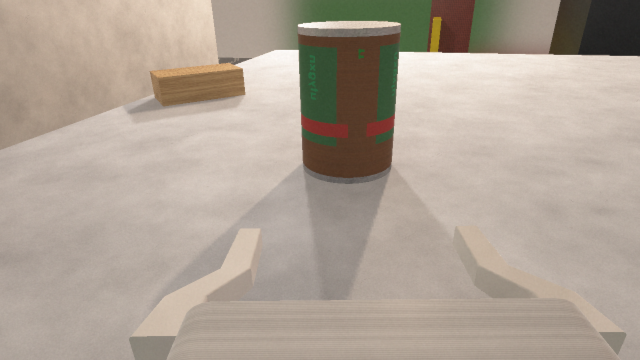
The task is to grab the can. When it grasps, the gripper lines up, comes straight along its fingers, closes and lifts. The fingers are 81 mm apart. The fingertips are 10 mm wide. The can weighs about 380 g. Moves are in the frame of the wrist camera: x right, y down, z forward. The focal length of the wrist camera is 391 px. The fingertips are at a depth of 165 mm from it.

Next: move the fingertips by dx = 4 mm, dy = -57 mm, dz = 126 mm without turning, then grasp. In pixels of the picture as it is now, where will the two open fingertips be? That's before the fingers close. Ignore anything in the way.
(292, 136) and (401, 134)

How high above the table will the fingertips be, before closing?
35 mm

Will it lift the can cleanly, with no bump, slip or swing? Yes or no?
No
